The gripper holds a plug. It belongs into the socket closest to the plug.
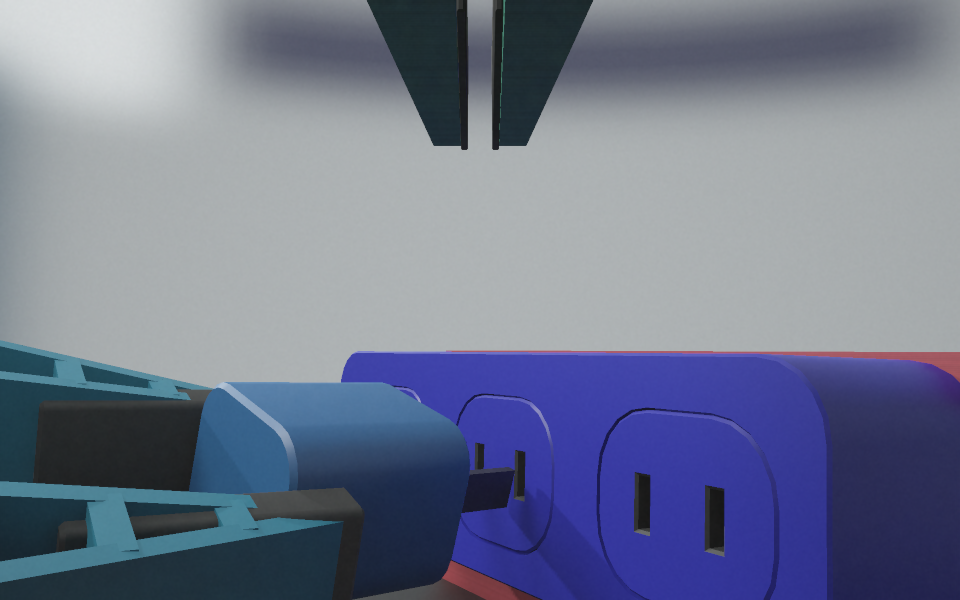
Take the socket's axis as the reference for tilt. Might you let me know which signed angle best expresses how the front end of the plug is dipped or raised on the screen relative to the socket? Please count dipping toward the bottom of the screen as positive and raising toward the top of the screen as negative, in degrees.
-2°

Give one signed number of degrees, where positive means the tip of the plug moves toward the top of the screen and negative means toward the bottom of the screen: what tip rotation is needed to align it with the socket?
-2

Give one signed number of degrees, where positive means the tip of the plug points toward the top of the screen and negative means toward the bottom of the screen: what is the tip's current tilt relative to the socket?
2

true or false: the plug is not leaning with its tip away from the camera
false

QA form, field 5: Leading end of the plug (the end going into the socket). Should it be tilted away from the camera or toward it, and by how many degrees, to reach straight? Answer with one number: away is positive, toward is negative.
-9°

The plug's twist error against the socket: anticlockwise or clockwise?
The twist error is clockwise.

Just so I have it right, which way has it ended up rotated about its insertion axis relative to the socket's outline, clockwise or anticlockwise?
Clockwise

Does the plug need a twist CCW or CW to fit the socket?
It needs a 16° twist CCW.
